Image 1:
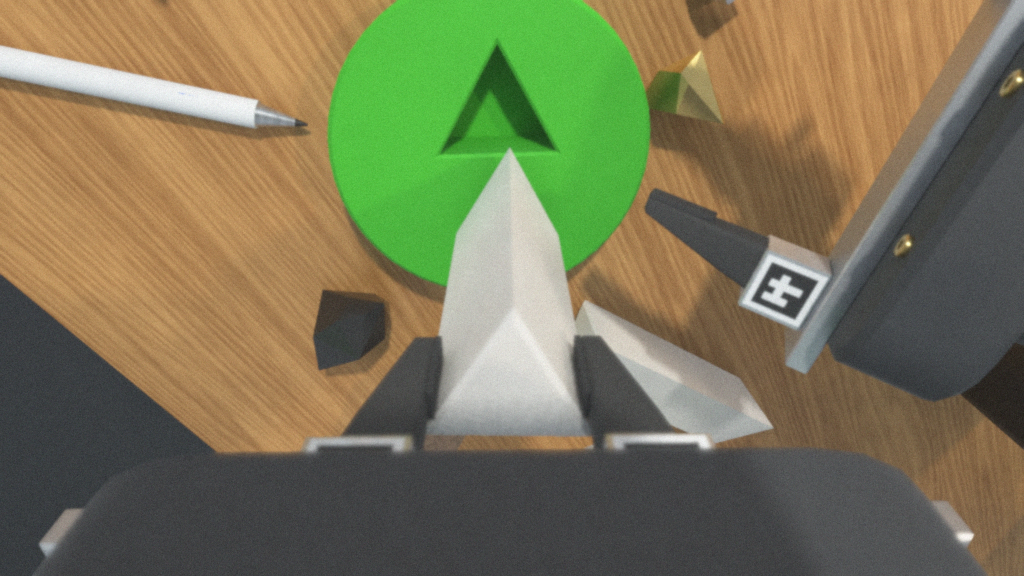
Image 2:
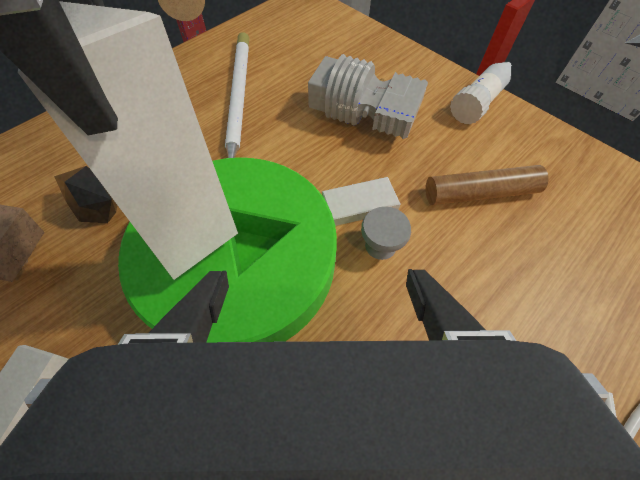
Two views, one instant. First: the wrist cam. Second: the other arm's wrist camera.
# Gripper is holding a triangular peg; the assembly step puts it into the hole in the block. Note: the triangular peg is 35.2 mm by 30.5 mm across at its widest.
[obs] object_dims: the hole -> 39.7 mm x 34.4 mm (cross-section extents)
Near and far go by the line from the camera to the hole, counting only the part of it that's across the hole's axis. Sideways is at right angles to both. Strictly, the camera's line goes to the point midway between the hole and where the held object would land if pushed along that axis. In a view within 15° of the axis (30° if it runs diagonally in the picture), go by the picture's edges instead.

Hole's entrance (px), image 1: [498, 119]
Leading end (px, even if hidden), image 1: [508, 205]
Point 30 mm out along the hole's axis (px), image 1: [506, 146]
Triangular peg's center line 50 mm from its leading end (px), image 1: [509, 277]
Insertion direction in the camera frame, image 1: [-0.10, -0.50, 0.86]
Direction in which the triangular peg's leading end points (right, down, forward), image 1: [-0.01, -0.50, 0.86]
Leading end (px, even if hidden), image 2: [195, 244]
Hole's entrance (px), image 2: [253, 234]
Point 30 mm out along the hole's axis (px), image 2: [242, 199]
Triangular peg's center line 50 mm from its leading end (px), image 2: [153, 166]
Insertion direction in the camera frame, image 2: [0.00, 0.49, 0.87]
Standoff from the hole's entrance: 0.78 cm
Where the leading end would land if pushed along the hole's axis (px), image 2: [200, 251]
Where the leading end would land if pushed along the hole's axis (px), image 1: [506, 197]
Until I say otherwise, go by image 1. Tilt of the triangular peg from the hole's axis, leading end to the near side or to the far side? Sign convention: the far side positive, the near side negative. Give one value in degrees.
1
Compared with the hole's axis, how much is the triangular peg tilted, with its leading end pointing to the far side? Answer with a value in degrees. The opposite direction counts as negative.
1
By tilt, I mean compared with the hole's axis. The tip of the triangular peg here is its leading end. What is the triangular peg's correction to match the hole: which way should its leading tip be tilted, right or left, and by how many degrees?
Left, 5 degrees
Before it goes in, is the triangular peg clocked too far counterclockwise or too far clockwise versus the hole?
clockwise
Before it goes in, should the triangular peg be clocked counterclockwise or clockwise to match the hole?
counterclockwise
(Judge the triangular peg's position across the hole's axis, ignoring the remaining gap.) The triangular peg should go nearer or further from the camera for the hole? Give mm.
Nearer, 26.7 mm.
